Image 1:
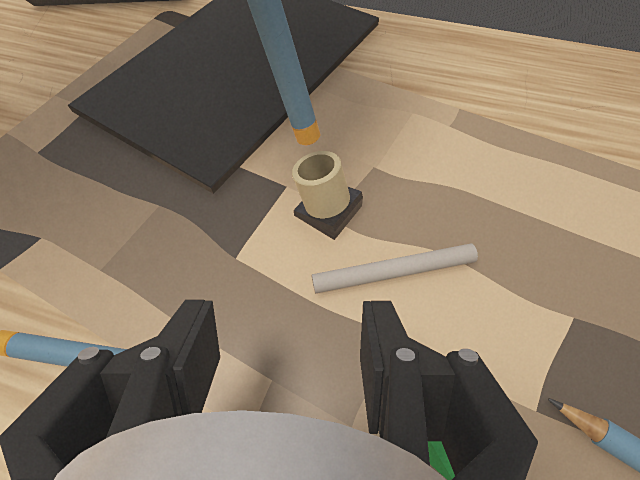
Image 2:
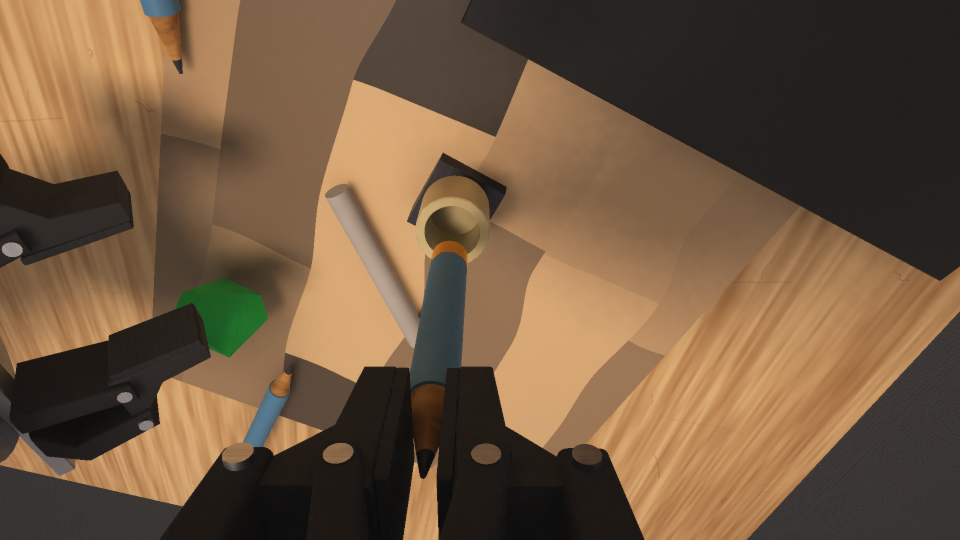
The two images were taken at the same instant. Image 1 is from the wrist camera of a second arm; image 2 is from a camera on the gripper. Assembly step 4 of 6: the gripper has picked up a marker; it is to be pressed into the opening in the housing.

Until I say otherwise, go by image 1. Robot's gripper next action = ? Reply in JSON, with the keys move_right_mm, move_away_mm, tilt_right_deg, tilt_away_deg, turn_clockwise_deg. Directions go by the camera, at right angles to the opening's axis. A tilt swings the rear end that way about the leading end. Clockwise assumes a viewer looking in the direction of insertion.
{"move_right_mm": -1.1, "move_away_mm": 0.3, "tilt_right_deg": 0, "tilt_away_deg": 0, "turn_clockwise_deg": 0}

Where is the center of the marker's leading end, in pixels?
(309,138)

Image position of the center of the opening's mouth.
(315,167)

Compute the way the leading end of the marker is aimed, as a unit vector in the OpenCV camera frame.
[0.24, 0.62, 0.75]

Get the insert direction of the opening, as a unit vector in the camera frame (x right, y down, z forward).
[0.24, 0.62, 0.75]

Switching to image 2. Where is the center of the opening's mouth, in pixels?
(452,232)

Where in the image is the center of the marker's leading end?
(449,256)

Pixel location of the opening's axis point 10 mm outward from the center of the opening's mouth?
(450,244)

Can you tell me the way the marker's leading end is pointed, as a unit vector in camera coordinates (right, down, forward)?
[0.01, -0.43, 0.90]

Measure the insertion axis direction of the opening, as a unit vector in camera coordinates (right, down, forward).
[0.01, -0.43, 0.90]

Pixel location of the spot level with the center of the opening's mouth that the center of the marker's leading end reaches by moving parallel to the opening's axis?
(452,235)

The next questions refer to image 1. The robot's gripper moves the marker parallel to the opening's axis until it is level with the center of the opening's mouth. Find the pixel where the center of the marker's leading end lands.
(318,166)

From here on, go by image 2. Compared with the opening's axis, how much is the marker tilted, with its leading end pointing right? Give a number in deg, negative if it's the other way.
0
